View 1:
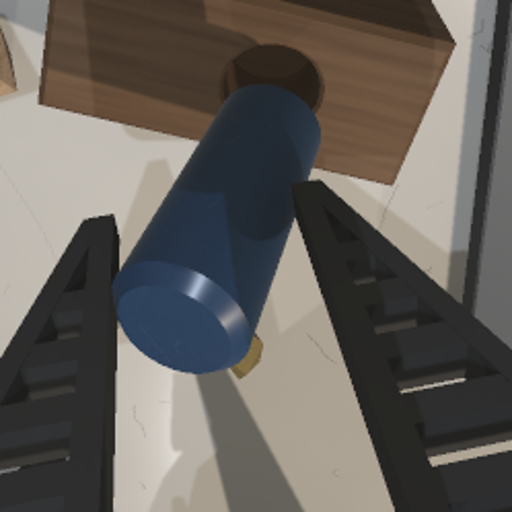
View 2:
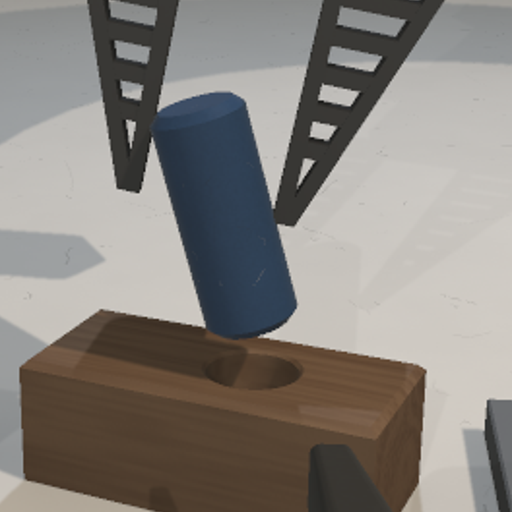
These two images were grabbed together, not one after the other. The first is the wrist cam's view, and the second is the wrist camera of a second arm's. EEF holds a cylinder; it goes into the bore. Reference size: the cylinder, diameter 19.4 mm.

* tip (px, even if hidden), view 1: [272, 123]
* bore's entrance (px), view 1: [271, 89]
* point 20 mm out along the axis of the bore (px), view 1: [270, 147]
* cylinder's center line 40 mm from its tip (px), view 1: [194, 285]
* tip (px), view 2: [253, 323]
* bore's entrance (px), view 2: [252, 368]
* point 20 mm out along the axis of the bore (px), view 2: [254, 279]
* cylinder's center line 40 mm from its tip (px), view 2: [204, 140]
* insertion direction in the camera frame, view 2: [0.01, 0.94, 0.33]
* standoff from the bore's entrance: 10.8 mm
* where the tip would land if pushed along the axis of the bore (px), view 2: [252, 370]
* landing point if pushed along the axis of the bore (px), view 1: [272, 94]

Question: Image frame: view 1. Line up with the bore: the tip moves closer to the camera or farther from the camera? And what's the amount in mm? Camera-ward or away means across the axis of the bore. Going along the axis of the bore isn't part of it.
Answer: closer, 1.2 mm

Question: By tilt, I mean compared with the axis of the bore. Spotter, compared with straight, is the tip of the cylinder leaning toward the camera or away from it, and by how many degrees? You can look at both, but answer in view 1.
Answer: Toward the camera, 2°

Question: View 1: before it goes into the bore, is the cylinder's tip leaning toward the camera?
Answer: yes

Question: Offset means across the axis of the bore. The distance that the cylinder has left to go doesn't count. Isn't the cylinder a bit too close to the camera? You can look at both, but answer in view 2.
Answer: Yes

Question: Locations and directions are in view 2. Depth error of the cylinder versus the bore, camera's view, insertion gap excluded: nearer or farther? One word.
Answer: nearer

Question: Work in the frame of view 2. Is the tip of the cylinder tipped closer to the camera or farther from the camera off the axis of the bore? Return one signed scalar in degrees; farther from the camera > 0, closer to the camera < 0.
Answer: 0
